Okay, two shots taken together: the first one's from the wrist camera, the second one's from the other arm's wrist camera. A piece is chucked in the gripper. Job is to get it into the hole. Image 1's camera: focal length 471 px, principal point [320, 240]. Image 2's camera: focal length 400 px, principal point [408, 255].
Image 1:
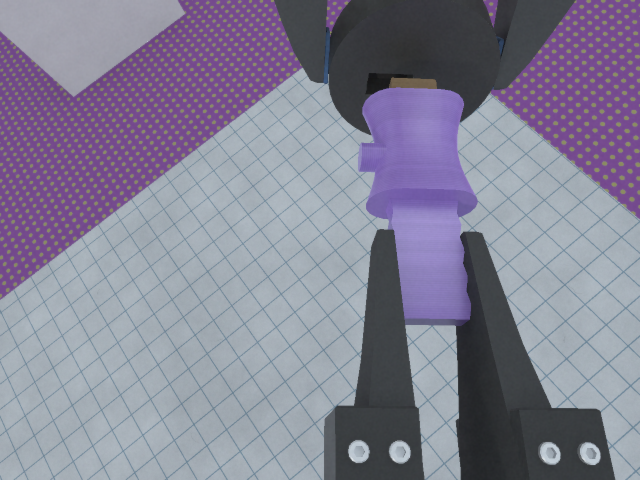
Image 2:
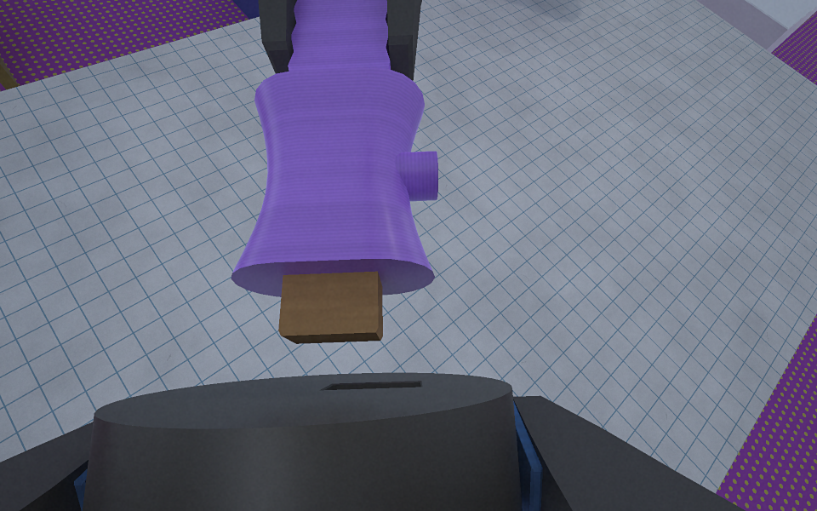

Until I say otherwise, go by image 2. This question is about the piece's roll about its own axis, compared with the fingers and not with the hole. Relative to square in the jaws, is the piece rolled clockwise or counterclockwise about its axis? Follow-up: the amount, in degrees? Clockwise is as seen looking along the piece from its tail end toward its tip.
0°
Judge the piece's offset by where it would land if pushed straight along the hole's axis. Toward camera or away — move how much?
4.9 mm away from the camera.
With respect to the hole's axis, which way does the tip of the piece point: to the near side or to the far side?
near side
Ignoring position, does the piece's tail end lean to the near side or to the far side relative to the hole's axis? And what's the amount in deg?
far side, 9°
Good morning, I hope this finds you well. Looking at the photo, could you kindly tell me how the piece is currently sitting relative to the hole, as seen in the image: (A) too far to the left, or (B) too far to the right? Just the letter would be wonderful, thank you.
A
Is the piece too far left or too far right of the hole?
left
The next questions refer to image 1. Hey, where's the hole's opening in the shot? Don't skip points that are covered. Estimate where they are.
[389, 85]
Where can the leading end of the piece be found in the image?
[410, 86]
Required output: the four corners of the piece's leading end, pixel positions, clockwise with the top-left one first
[391, 77], [434, 79], [428, 95], [387, 94]
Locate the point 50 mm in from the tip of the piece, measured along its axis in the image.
[422, 221]
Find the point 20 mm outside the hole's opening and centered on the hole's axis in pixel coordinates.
[393, 125]
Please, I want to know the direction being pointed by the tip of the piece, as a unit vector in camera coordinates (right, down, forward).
[0.01, -0.91, 0.40]
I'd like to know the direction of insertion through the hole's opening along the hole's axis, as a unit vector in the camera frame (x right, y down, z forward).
[0.00, -0.84, 0.54]
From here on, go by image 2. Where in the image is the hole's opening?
[373, 385]
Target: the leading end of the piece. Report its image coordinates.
[333, 338]
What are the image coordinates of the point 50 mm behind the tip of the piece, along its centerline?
[342, 87]
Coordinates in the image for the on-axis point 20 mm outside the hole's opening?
[372, 267]
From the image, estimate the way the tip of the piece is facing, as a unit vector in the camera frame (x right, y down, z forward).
[0.03, 0.93, -0.36]
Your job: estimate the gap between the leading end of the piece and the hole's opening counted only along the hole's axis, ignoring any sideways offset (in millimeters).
7.8 mm
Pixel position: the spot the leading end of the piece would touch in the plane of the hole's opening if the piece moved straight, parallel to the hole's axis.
[333, 390]
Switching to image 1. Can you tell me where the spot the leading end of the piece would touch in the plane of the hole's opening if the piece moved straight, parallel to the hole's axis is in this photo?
[408, 71]
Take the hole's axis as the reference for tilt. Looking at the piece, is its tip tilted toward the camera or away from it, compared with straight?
toward
